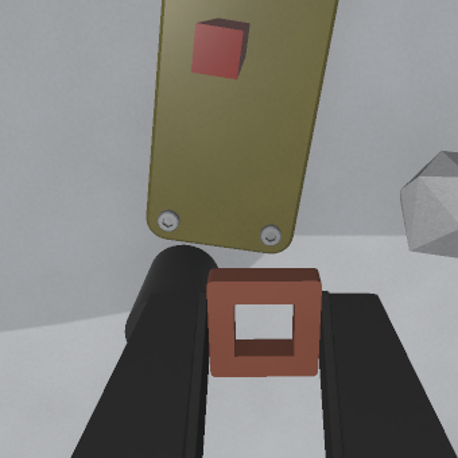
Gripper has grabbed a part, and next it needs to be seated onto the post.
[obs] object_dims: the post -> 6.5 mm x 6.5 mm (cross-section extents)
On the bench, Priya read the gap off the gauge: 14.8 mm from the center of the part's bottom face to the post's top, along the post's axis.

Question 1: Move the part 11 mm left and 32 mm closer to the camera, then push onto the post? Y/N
No. Turn the part 9° clockwise, as seen from its back end. Then make that move, and guide it straight on.
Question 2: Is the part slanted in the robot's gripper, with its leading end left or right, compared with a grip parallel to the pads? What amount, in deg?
Left, 1°
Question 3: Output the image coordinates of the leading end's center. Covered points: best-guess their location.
(263, 314)
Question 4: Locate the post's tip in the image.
(216, 51)
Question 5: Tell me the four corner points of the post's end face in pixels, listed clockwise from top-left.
(195, 22), (243, 30), (237, 79), (190, 72)
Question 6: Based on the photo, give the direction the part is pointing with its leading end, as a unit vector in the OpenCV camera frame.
[-0.01, -0.38, 0.93]
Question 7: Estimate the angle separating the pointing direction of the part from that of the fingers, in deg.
31°
